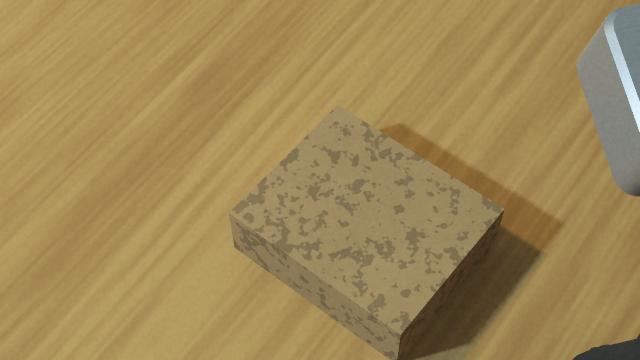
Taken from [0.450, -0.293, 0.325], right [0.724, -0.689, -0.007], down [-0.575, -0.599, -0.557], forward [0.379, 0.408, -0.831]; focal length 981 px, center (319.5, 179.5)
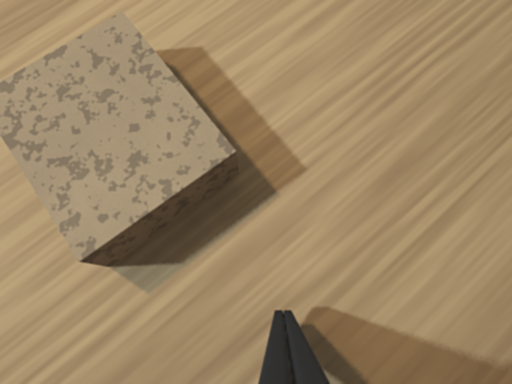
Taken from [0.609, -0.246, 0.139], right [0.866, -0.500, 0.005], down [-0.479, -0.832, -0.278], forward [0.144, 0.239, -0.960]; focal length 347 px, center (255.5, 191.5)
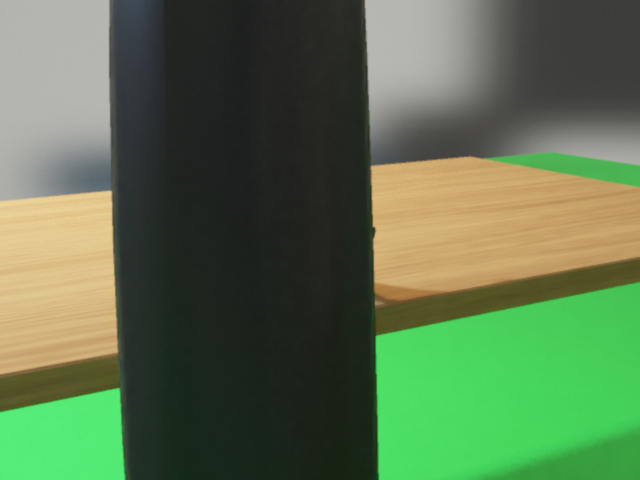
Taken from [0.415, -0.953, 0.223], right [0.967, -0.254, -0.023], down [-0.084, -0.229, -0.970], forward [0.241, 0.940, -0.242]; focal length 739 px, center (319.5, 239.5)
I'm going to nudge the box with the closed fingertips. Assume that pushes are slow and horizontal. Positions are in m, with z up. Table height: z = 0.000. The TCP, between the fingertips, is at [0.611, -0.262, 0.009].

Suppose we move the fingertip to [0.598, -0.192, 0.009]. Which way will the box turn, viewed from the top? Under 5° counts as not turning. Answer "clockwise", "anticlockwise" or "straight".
straight
